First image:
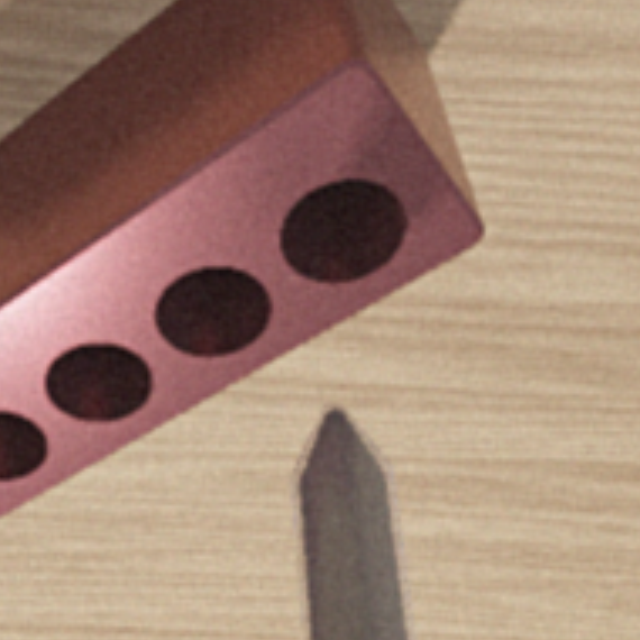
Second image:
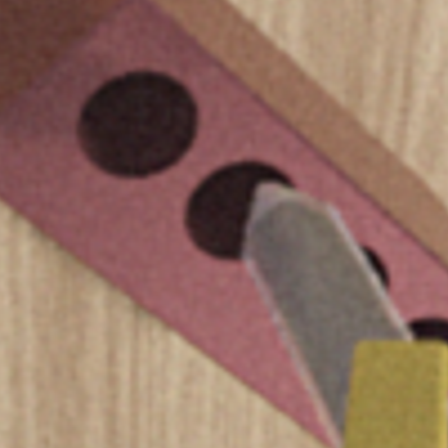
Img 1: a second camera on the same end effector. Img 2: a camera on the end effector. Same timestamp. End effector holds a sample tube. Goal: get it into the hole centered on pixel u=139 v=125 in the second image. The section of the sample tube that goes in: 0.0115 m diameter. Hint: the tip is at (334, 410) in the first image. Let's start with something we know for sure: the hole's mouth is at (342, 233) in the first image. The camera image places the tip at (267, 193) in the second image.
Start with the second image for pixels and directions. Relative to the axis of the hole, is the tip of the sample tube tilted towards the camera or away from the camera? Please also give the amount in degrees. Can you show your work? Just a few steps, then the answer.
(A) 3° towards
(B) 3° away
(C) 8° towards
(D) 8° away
Tip at (267, 193)
20 mm back along its center line: (321, 292)
If it were straight, that would be at (310, 288)
The difference has a component of 7.5 px away from the camera
At about 7.64 px/mm, that's 7.5 / 7.64 = 1.0 mm
Its rear end leans asin(1.0 / 20) = 3° that way, so its tip points towards the camera
Answer: A

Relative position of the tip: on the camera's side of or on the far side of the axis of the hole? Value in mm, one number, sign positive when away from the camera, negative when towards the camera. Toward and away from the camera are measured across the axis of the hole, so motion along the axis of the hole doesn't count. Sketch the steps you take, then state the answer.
The second image: tip at (267, 193), hole at (139, 125)
The first image: tip at (334, 410), hole at (342, 233)
Let g be the gap along the axis, d the offset away from the second image's camera, and s the offset to the right in the second image
s ≈ 11.3 mm
In the second image it looks 12.3 mm out along the axis: 0.49 g + 0.87 d - 0.05 s = 12.3
In the first image it looks 19.8 mm out along the axis: 0.61 g - 0.04 d + 0.79 s = 19.8
Solving: g = 18.1 mm, d = 4.6 mm
Answer: 4.6

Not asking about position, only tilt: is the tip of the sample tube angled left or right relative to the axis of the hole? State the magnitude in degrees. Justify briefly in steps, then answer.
Tip at (267, 193)
20 mm back along its center line: (321, 292)
If it were straight, that would be at (310, 288)
The difference has a component of 9.2 px right
At about 9.52 px/mm, that's 9.2 / 9.52 = 1.0 mm
Its rear end leans asin(1.0 / 20) = 3° that way, so its tip points left
Answer: left, 3°
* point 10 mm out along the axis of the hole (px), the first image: (353, 285)
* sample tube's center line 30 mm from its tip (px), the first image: (357, 623)
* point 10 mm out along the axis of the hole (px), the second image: (152, 164)
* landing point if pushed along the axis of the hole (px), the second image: (235, 121)
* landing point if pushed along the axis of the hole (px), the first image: (316, 311)
